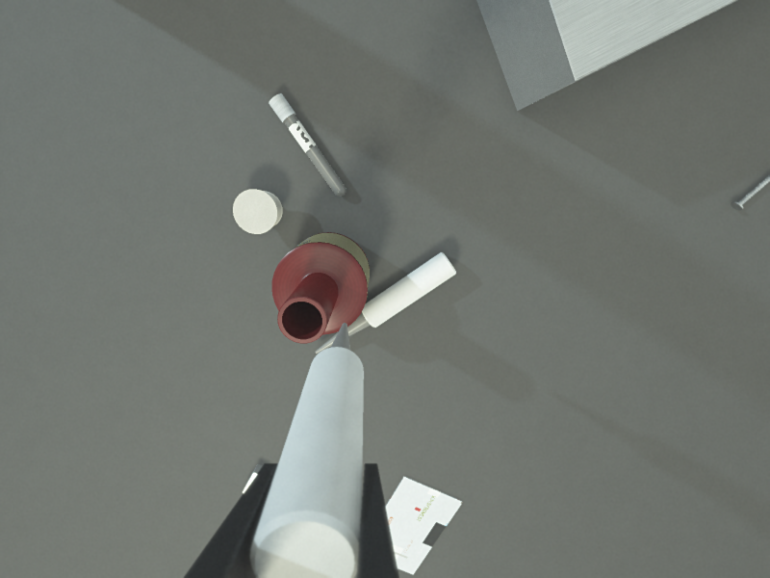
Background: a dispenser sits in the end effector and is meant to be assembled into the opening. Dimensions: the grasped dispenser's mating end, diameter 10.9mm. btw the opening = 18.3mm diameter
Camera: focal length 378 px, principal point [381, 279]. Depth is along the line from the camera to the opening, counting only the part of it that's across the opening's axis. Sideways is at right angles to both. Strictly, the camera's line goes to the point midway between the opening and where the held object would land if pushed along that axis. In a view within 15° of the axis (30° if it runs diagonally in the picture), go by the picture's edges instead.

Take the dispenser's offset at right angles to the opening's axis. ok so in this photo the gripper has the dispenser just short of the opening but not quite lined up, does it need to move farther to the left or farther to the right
farther to the left

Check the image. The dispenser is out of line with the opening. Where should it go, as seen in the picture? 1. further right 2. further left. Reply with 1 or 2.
2

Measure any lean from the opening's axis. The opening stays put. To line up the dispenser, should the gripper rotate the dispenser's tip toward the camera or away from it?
Rotate the tip 3° toward the camera.

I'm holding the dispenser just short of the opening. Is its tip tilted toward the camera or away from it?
Away from the camera.

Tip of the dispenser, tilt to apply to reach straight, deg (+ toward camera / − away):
3°
